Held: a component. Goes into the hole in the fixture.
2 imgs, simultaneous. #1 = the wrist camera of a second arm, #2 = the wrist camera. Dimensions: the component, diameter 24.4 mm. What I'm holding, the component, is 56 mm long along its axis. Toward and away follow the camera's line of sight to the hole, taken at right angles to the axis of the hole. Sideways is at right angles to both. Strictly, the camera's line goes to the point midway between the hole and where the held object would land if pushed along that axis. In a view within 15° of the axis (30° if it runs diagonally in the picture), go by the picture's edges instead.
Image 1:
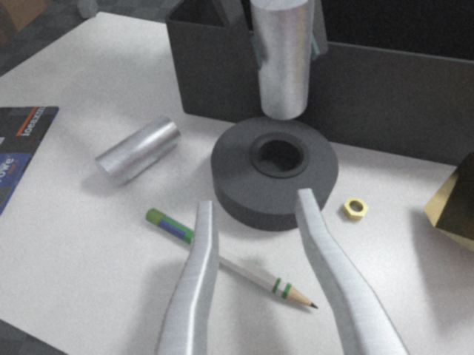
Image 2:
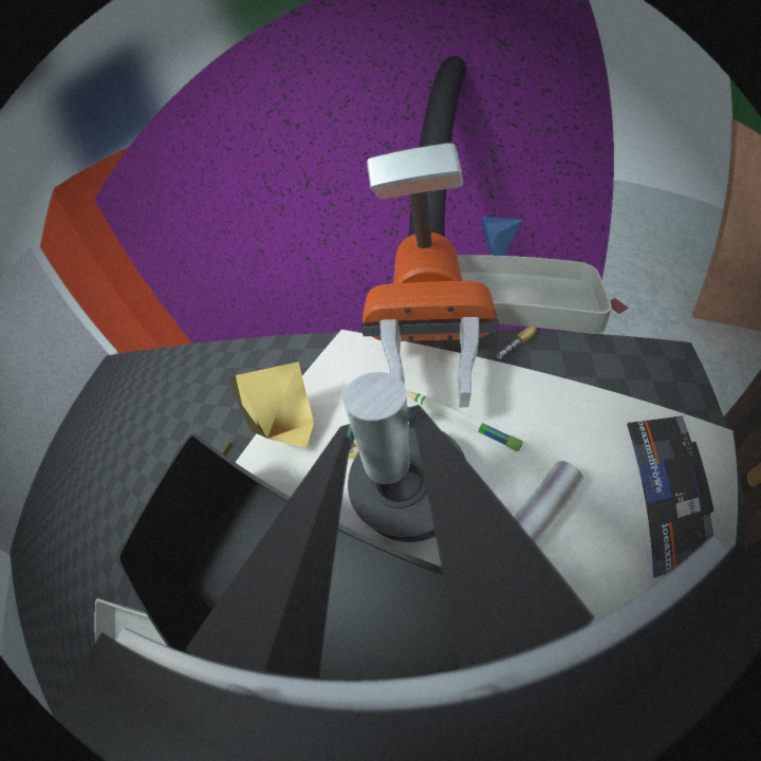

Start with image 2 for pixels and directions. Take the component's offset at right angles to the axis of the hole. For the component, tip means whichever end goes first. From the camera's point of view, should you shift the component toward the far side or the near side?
The far side

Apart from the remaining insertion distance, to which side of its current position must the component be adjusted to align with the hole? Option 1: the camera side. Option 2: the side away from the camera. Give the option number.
2
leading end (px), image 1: [283, 103]
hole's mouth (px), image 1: [279, 153]
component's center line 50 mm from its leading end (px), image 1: [282, 9]
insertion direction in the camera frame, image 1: [0.00, 0.60, 0.80]
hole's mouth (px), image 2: [399, 479]
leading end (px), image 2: [387, 463]
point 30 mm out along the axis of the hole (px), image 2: [388, 460]
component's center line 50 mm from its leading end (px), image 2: [376, 404]
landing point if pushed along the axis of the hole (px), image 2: [400, 485]
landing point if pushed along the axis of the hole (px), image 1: [276, 147]

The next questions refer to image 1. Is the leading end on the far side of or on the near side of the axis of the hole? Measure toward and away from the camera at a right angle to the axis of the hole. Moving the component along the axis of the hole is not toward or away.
far side

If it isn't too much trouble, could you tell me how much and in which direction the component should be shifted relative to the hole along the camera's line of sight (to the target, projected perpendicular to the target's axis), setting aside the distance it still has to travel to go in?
4.2 mm toward the camera

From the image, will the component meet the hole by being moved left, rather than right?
No

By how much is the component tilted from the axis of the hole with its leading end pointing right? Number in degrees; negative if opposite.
8

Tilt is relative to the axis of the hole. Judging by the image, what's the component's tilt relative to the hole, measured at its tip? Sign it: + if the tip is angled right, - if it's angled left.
8°
